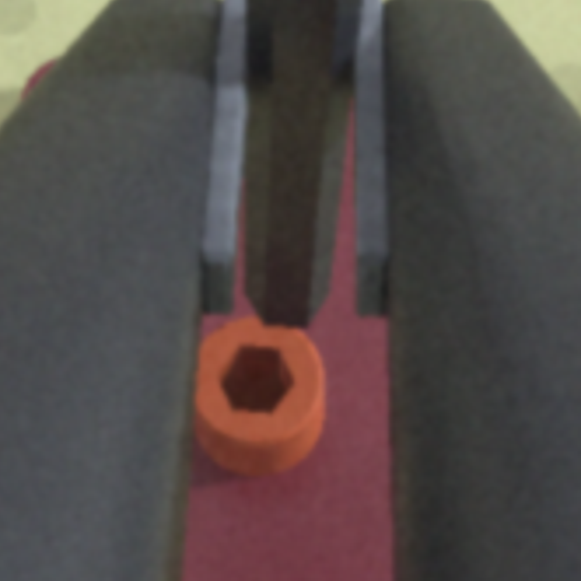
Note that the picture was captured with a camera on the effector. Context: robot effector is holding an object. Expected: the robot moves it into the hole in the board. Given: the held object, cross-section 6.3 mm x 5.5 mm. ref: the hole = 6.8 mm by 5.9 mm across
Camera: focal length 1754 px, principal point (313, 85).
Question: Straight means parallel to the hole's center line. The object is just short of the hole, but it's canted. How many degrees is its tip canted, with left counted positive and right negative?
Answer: +2°

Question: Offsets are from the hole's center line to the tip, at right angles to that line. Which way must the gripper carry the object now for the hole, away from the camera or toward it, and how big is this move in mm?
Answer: Away from the camera, 1.9 mm.

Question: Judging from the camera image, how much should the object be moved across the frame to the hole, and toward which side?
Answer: 2.7 mm toward the left

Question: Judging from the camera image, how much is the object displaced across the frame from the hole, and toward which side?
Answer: 2.7 mm toward the right

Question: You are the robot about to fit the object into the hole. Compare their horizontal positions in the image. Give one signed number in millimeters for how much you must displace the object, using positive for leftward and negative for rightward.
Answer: +2.7 mm

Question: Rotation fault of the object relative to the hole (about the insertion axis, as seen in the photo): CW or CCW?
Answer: CCW

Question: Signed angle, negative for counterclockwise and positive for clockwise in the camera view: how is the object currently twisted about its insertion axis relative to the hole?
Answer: -5°
